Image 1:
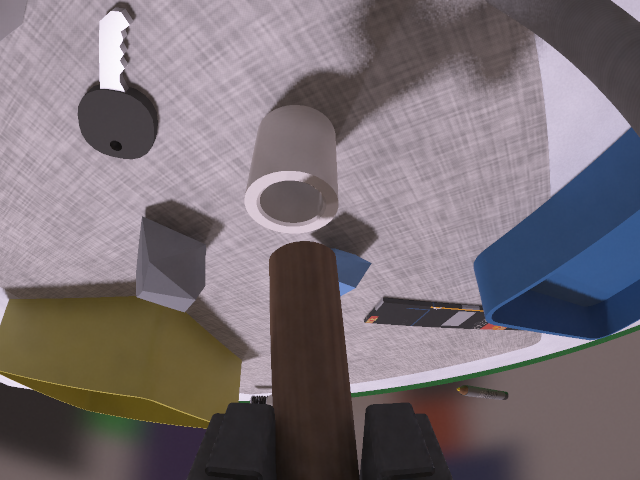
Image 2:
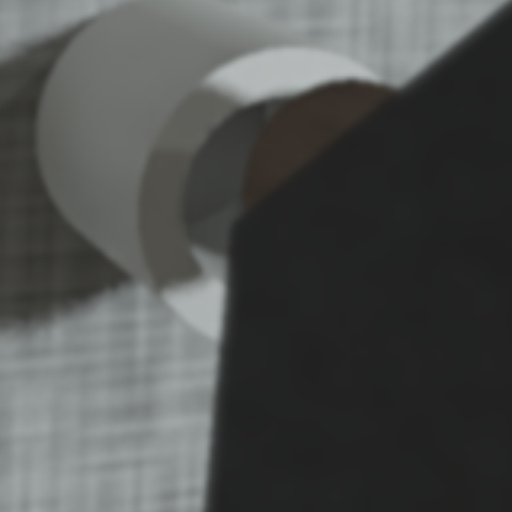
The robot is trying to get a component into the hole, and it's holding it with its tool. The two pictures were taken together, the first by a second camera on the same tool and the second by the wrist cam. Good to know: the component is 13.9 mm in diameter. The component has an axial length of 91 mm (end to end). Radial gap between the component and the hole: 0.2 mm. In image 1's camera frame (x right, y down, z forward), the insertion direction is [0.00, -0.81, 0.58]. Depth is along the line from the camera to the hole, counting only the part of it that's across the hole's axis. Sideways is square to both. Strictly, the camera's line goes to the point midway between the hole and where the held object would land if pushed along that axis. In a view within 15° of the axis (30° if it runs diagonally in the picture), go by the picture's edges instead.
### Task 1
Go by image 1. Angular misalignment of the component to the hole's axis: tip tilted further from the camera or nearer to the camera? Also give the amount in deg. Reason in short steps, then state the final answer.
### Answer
If it were straight, the component would be seen about 57° from end-on
It's seen about 60° from end-on
Its tail end leans 60 - 57 = 3° further from the camera, so its tip points nearer to the camera
Final answer: 3° nearer
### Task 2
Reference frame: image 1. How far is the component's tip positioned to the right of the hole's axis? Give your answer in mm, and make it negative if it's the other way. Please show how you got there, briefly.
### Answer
Tip at (302, 256), hole at (291, 205)
Gap along the axis ≈ 11.8 mm
Pushed straight in, it lands at (303, 213)
Its miss has a component of 12.9 px to the right
Scale that way ≈ 4.43 px/mm
Offset = 12.9 / 4.43 = 2.9 mm
Final answer: 2.9
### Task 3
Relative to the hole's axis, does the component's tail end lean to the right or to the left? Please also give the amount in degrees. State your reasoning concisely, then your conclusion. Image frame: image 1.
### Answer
Tip at (302, 256)
30 mm back along its center line: (312, 402)
If it were straight, that would be at (298, 401)
The difference has a component of 13.9 px to the right
At about 5.74 px/mm, that's 13.9 / 5.74 = 2.4 mm
Its tail end leans asin(2.4 / 30) = 5° that way, so its tip points to the left
Final answer: 5° right
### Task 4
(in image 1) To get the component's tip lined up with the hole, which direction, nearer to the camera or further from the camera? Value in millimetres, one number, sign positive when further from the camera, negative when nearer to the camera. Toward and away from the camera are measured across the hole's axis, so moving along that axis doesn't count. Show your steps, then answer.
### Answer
Image 1: tip at (302, 256), hole at (291, 205)
Image 2: tip at (342, 184), hole at (284, 199)
Let g be the gap along the axis, d the offset away from image 1's camera, and s the offset to the right in image 1
s ≈ 2.9 mm
In image 1 it looks 10.6 mm out along the axis: 0.75 g + 0.66 d - 0.02 s = 10.6
In image 2 it looks -2.7 mm across the axis (down is positive): -1.0 d - 0.01 s = -2.7
Solving: g = 11.9 mm, d = 2.7 mm
Final answer: -2.7
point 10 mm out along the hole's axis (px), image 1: (288, 241)
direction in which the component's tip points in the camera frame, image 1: [-0.08, -0.84, 0.54]
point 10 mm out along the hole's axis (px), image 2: (342, 235)
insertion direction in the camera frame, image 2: [-0.44, -0.13, 0.89]
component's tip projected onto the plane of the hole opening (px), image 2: (273, 145)
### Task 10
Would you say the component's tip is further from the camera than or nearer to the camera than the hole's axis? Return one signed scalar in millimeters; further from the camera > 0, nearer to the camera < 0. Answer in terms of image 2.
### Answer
-2.8
